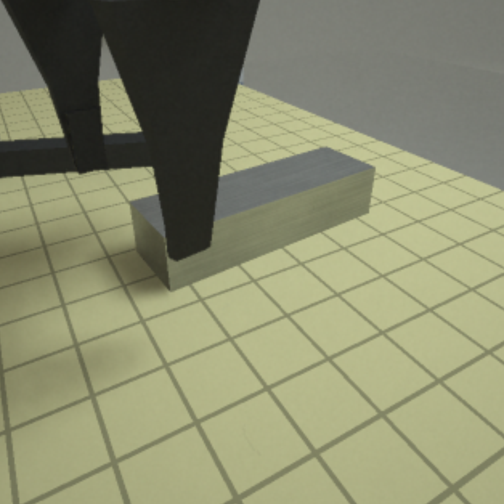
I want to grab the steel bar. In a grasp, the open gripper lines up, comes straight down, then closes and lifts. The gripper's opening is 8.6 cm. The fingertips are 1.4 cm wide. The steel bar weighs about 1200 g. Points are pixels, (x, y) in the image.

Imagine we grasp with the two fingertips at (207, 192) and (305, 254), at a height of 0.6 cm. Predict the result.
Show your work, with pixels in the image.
Way in: clear.
The fingers overlap it by 2.3 cm from their tips.
Width at the pads: 4.0 cm
Once gripped, the pads press on it head-on.
Weight: about 1200 g
Center of mass: (260, 208), 0.3 cm horizontally from the middle of where it's gripped
The pads can hold that.
Answer: It's held firmly, and lifts cleanly.
